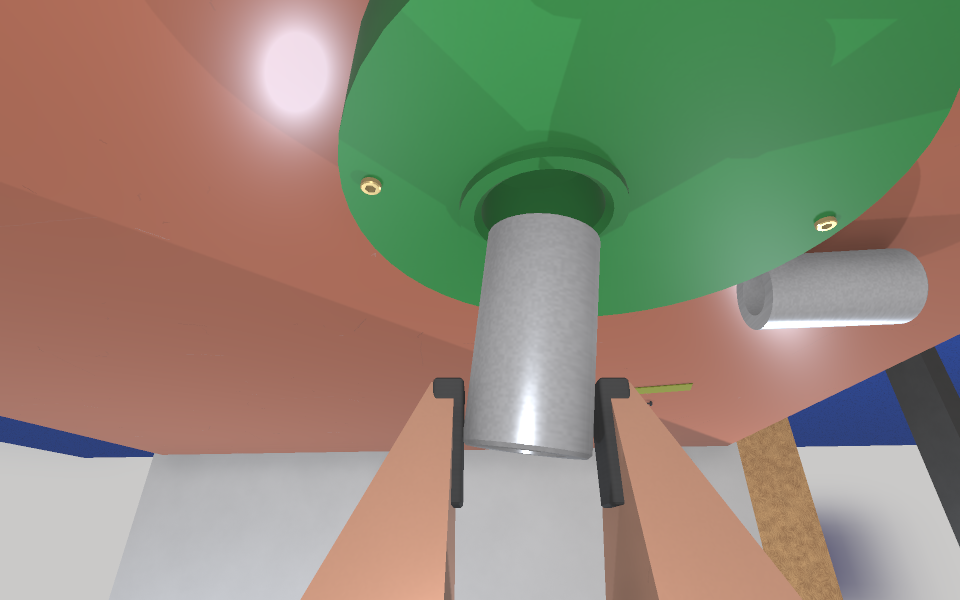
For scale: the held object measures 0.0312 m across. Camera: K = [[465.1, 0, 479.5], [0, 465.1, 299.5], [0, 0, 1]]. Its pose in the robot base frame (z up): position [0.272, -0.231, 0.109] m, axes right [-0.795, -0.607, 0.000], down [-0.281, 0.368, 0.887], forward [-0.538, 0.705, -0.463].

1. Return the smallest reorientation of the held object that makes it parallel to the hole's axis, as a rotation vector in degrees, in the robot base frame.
[10, -1, 0]
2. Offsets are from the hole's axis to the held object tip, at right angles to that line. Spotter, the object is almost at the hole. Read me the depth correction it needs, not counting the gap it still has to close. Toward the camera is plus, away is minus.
+5.6 mm
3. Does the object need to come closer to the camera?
Yes.
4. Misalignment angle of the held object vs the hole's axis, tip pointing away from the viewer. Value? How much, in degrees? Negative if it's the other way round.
-7
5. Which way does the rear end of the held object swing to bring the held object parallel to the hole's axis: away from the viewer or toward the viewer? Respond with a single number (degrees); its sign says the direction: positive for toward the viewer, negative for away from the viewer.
7
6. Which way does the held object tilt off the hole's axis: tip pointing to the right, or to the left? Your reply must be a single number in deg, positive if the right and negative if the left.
8
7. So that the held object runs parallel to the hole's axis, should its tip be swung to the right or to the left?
left
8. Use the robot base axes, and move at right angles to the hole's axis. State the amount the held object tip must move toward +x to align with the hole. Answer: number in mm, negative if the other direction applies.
3.8
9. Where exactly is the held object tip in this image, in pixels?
(543, 242)
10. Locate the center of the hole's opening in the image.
(543, 218)
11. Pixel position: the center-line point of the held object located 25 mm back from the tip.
(536, 326)
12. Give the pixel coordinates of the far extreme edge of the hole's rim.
(545, 251)
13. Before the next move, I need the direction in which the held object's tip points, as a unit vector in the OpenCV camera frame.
[0.12, -0.93, 0.33]
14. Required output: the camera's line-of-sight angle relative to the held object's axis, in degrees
63
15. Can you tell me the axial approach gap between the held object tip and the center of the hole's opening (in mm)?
4.1
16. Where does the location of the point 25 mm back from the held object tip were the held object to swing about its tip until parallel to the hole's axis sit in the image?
(549, 323)
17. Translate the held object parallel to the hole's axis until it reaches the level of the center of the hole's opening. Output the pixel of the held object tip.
(542, 230)
